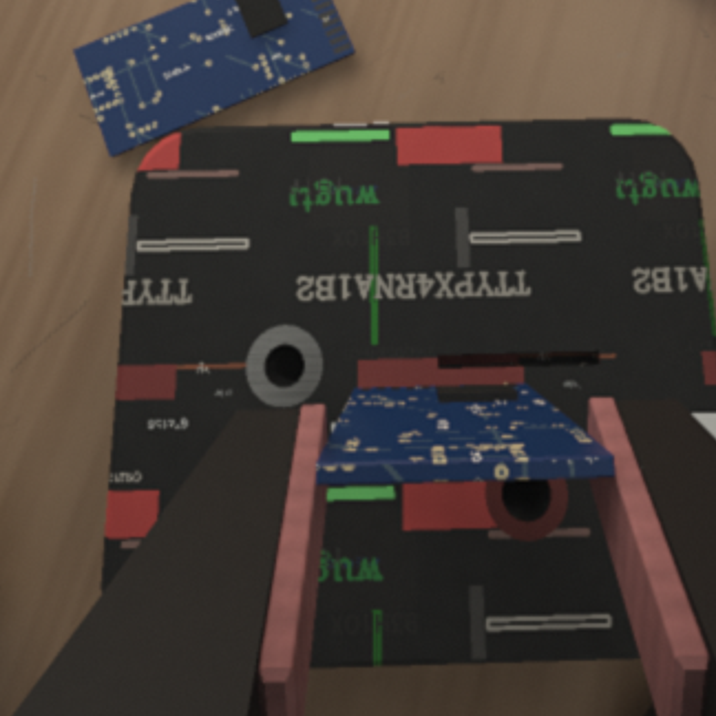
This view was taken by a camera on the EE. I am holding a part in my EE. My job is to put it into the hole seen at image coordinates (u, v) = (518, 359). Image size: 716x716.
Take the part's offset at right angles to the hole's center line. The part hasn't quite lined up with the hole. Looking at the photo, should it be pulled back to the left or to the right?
It should be pulled back to the right.
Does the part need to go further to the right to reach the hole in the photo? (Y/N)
Y
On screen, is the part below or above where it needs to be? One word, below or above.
below
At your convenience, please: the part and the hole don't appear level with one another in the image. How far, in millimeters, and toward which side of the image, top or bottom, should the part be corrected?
Toward the top, 3.5 mm
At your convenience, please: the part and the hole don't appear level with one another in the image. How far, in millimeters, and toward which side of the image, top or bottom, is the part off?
Toward the bottom, 3.5 mm
